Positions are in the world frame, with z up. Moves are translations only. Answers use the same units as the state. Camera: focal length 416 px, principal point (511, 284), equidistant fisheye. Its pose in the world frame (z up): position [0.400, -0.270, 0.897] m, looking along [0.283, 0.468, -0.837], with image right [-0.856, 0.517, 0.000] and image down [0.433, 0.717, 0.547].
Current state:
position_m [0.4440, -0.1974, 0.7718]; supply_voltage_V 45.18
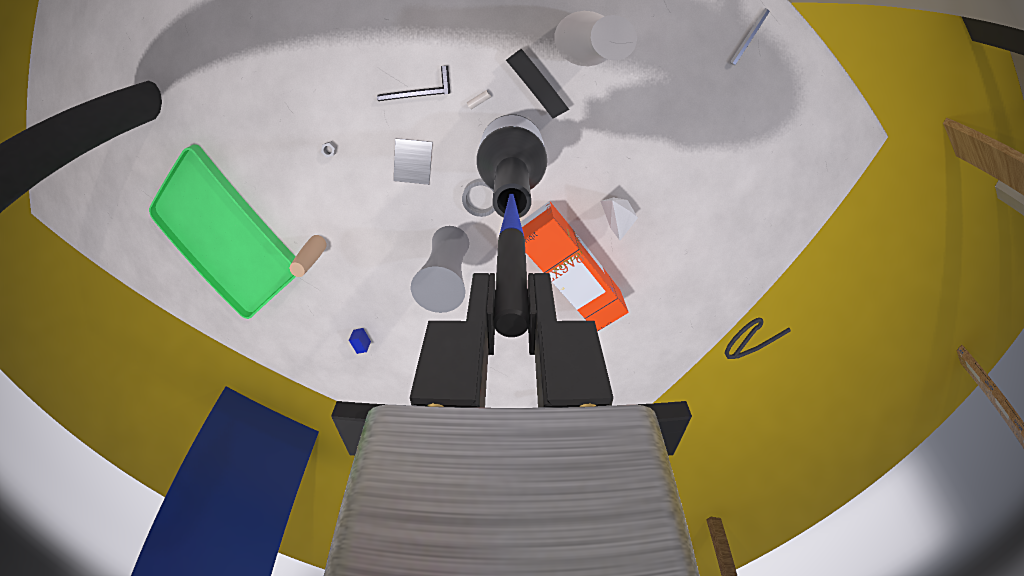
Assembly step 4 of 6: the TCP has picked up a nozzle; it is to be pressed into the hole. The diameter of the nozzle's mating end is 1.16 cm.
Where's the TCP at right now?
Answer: [0.4440, -0.1974, 0.7718]
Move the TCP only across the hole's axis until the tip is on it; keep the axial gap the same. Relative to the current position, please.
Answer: [0.0020, 0.0039, 0.0000]
